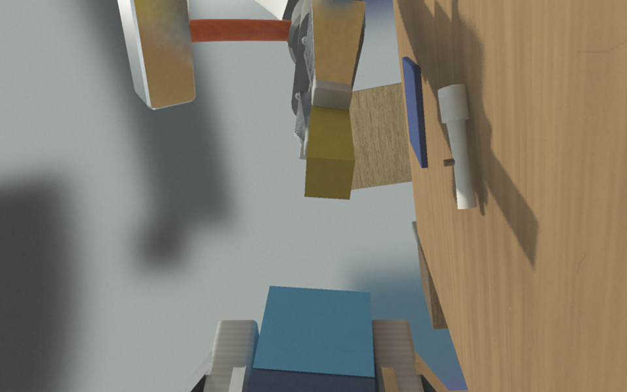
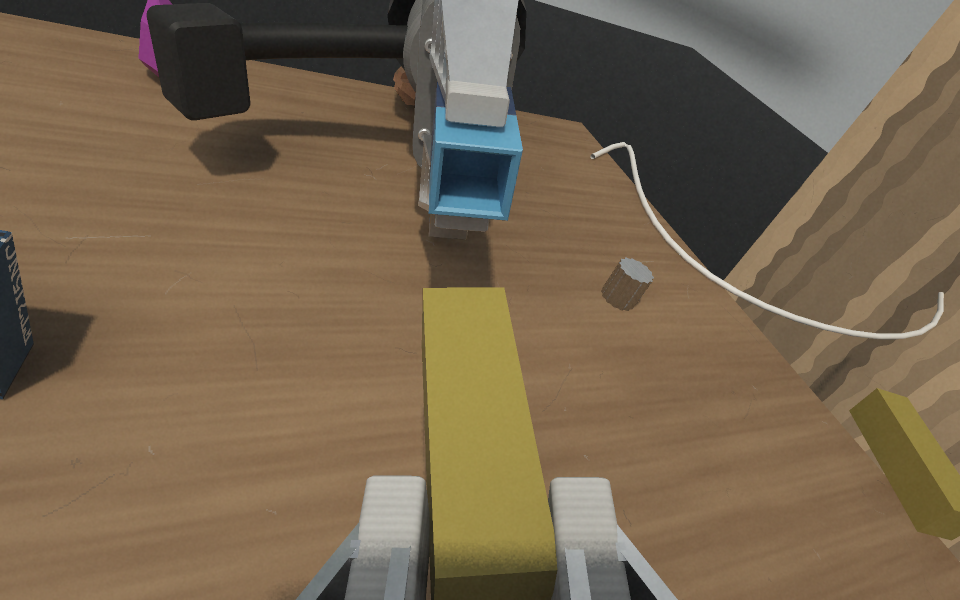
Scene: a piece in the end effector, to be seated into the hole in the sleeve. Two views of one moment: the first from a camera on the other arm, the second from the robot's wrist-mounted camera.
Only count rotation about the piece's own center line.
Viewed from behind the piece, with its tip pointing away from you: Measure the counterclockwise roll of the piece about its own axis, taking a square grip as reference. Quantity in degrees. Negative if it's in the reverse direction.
-5
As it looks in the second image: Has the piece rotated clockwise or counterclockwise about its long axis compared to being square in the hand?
Clockwise
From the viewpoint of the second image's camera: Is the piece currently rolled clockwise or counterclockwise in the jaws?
Clockwise
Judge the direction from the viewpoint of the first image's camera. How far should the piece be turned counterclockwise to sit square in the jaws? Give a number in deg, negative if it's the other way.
-5
